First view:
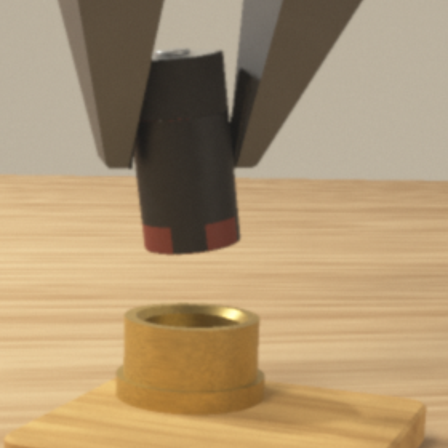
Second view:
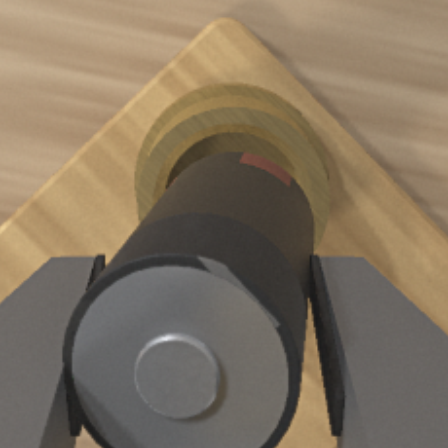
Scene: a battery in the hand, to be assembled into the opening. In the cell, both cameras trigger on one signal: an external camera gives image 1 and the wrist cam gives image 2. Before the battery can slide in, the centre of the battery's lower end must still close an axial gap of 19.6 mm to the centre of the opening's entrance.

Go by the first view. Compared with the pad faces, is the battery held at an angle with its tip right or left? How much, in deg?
Right, 9°

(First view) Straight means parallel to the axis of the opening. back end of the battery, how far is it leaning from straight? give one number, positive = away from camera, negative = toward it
-4°

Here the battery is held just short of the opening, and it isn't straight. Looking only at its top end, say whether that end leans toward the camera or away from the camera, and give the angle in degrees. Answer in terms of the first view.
Toward the camera, 4°

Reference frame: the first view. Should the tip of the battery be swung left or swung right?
It should be swung left.

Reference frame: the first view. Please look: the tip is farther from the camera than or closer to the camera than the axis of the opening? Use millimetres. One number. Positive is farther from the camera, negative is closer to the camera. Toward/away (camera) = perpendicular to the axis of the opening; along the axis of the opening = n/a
1

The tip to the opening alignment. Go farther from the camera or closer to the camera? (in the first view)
Closer
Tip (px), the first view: (192, 243)
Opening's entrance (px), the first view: (192, 315)
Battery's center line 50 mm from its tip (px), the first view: (172, 54)
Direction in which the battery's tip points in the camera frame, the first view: [0.09, 0.95, 0.28]
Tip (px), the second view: (236, 227)
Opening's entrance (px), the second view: (233, 202)
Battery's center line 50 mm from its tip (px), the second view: (178, 372)
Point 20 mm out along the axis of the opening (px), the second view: (236, 234)
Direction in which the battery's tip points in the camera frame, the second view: [0.15, -0.13, 0.98]
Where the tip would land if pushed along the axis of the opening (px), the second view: (233, 197)
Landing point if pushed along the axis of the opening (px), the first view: (190, 315)
